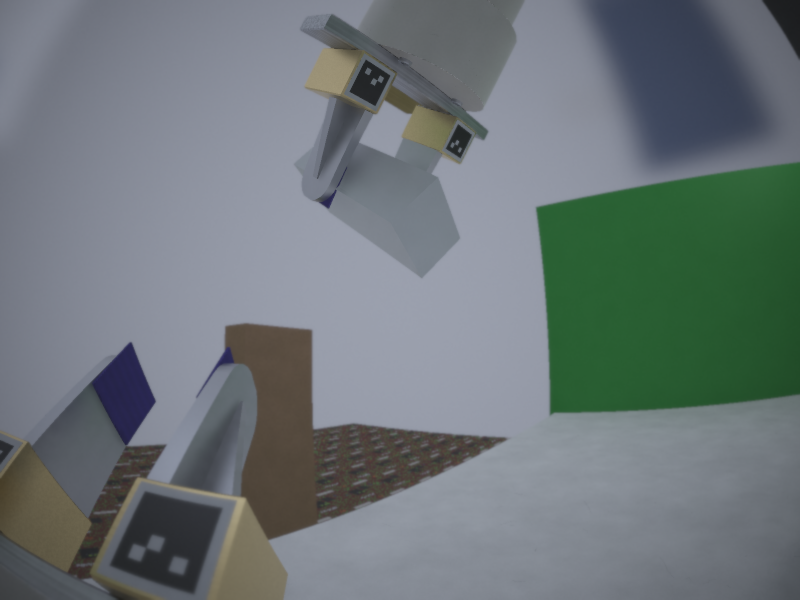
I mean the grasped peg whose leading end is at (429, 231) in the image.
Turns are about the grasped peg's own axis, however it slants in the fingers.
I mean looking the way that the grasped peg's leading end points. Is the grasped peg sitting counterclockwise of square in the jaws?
yes
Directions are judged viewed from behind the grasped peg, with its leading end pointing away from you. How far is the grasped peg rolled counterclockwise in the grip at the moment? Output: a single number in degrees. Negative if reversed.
30
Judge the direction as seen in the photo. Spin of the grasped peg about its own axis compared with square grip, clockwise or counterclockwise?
clockwise
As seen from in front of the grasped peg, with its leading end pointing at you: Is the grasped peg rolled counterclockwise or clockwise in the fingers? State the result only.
clockwise
